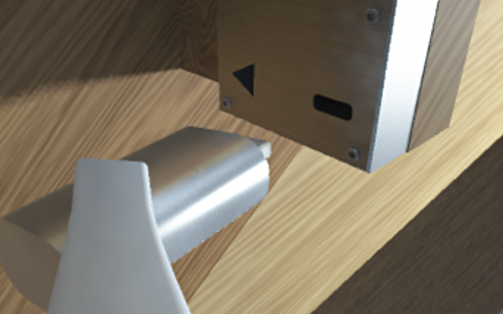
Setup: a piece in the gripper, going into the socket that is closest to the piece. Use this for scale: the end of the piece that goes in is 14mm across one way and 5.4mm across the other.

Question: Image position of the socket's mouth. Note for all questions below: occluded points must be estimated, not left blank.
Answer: [332, 107]

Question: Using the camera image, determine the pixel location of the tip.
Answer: [251, 145]

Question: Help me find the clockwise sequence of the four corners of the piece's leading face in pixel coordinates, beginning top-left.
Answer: [232, 134], [270, 140], [270, 156], [233, 149]

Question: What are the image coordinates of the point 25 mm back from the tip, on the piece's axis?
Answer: [199, 175]

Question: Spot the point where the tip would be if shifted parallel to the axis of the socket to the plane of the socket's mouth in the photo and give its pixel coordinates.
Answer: [312, 114]

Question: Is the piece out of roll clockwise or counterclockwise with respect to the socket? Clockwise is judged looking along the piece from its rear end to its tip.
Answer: Counterclockwise

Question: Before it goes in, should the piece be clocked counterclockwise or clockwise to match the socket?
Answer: clockwise

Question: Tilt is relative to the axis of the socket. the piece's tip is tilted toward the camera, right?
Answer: no

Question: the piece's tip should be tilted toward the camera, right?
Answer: yes

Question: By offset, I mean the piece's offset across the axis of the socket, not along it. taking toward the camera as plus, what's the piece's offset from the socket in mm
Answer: -8.4 mm

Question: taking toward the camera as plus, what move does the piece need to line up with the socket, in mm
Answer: +8.4 mm

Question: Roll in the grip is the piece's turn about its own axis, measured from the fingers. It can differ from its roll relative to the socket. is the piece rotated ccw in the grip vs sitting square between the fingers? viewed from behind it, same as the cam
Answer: yes
